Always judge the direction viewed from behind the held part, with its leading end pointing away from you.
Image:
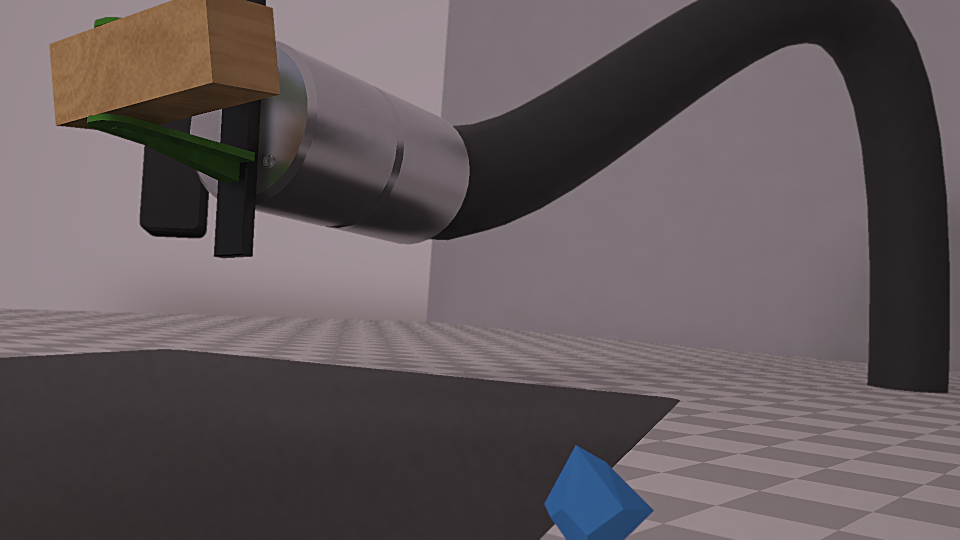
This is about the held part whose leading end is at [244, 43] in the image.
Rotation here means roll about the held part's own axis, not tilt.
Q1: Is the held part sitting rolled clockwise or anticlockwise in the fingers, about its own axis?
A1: clockwise
